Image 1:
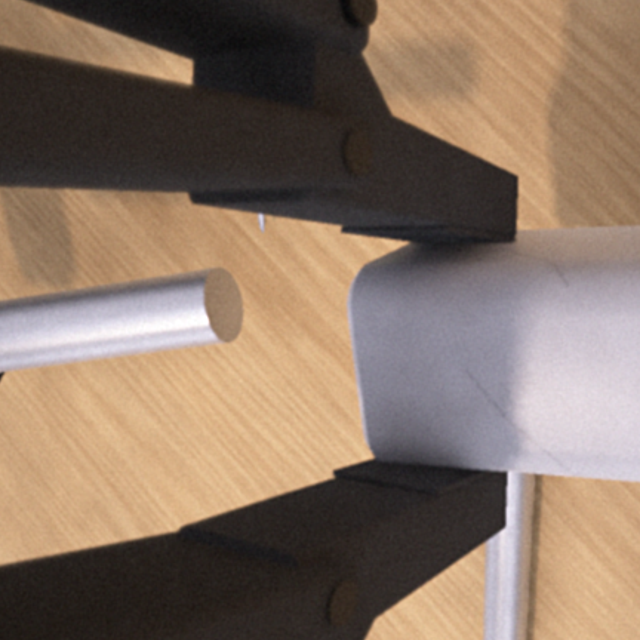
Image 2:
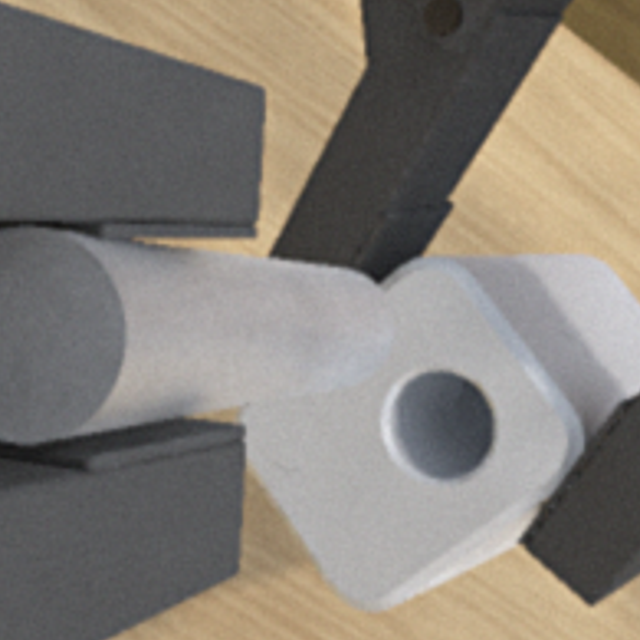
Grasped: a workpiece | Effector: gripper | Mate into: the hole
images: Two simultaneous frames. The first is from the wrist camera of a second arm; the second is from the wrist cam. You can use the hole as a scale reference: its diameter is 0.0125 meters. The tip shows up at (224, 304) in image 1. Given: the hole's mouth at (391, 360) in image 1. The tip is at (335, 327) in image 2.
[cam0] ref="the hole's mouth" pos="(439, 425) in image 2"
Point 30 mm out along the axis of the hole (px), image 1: (234, 356)
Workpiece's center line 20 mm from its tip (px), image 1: (115, 320)
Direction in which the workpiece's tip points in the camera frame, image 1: [0.97, -0.13, -0.21]
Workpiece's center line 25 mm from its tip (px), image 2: (276, 328)
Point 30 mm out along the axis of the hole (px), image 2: (336, 452)
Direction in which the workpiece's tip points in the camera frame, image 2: [0.36, 0.06, 0.93]
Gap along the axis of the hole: 25.5 mm
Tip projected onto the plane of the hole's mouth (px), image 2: (421, 318)
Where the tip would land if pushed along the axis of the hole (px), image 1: (366, 304)
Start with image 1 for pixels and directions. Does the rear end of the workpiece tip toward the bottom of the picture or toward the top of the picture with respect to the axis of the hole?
Down
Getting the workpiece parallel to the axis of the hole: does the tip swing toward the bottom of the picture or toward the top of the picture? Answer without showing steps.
Down
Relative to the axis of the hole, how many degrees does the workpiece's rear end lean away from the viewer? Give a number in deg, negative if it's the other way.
-8
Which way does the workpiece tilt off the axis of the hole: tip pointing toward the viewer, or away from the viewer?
Away
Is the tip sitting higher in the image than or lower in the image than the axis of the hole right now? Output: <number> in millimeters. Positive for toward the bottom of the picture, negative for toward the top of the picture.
-8.5
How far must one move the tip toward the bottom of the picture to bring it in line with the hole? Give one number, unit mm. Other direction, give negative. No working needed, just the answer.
8.5
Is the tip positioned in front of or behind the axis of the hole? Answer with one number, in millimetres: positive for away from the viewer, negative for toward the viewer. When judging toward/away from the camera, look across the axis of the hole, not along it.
-8.9
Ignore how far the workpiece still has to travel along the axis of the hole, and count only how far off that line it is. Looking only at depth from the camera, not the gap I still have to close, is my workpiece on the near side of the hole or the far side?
It's on the near side.
